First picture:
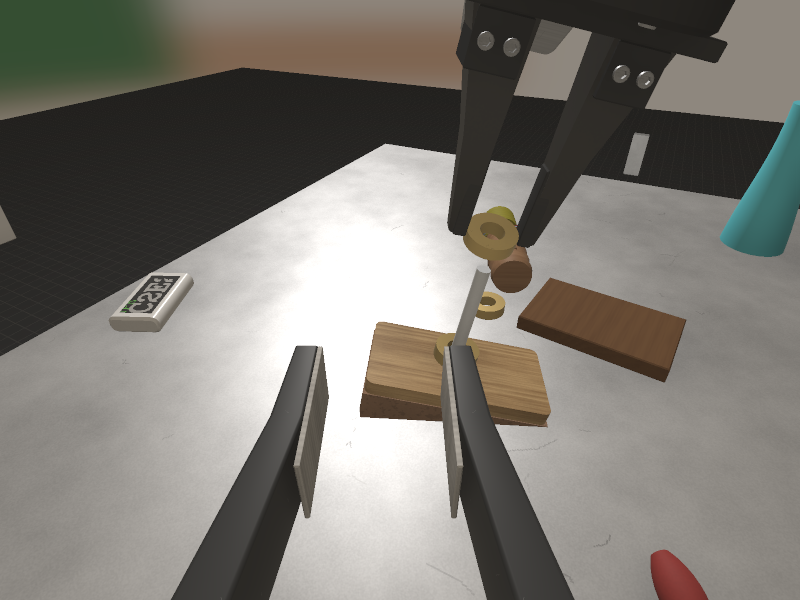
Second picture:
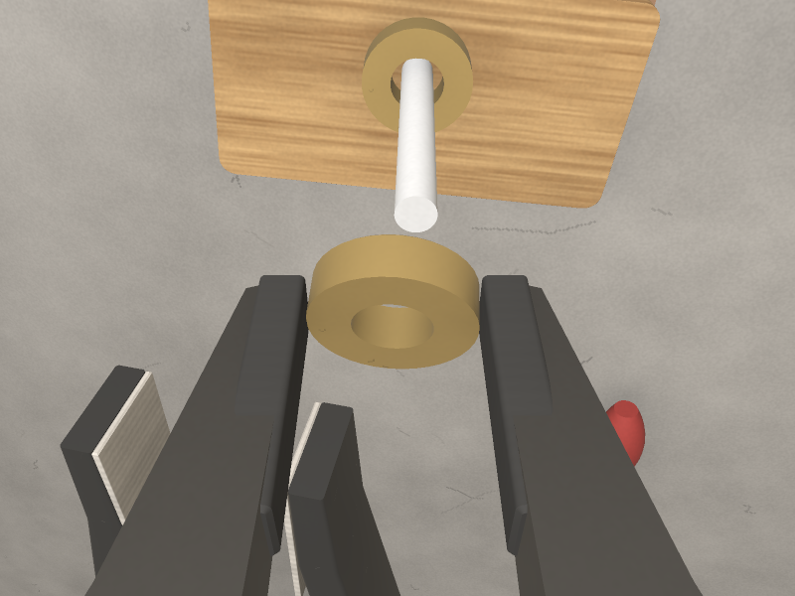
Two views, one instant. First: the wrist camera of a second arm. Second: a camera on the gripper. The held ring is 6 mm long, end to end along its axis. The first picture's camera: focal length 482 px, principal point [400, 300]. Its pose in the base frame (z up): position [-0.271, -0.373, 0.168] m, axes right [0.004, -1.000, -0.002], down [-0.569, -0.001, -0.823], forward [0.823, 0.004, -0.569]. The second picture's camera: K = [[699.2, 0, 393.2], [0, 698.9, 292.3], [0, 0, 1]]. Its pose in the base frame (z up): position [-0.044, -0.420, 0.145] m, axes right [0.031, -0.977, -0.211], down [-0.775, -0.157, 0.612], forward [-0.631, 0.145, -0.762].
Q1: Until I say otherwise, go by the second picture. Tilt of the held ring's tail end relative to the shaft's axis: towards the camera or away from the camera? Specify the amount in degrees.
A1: Away, 16°
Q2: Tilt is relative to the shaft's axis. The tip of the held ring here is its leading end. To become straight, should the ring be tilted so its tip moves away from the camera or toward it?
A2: It should be tilted so its tip moves away from the camera.
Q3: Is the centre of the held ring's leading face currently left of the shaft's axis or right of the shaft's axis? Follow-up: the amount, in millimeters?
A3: Left, 2.4 mm
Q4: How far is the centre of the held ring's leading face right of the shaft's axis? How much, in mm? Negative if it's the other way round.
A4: -2.4
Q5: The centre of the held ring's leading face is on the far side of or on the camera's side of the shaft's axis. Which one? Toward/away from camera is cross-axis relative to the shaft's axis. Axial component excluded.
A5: Far side
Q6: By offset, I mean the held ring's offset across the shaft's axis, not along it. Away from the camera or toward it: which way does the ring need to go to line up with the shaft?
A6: toward
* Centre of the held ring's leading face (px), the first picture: [488, 242]
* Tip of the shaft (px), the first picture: [483, 269]
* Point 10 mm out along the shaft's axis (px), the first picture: [490, 248]
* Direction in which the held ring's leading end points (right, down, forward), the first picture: [-0.14, 0.62, 0.77]
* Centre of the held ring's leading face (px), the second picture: [395, 285]
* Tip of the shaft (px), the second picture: [415, 214]
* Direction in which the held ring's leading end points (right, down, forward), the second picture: [0.07, -0.82, 0.56]
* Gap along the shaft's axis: 13.6 mm
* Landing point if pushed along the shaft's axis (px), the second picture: [398, 224]
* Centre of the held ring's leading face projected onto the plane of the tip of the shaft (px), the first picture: [478, 270]
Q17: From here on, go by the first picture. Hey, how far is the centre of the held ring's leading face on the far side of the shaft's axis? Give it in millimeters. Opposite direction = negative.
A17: -2.3
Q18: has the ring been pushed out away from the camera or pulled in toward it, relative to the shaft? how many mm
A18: pulled in toward the camera, 2.3 mm
